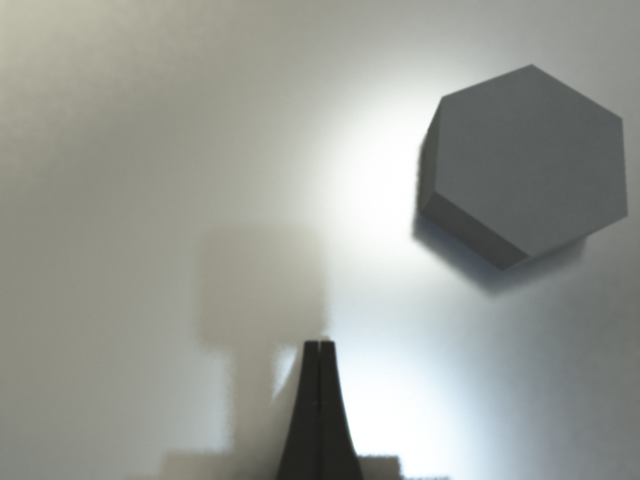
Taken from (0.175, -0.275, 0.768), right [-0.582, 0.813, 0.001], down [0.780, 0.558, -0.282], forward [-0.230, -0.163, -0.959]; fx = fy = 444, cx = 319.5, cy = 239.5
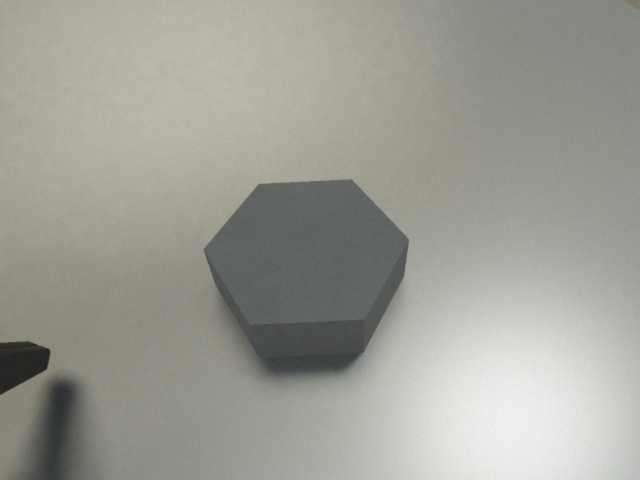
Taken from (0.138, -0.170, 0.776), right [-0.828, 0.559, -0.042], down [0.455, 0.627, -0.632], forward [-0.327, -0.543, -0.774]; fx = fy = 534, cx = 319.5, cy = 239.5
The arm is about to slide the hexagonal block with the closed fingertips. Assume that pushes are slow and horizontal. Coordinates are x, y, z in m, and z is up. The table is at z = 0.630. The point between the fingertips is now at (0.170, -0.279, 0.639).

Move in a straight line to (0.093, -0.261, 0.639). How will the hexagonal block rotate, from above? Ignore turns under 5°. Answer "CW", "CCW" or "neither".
neither
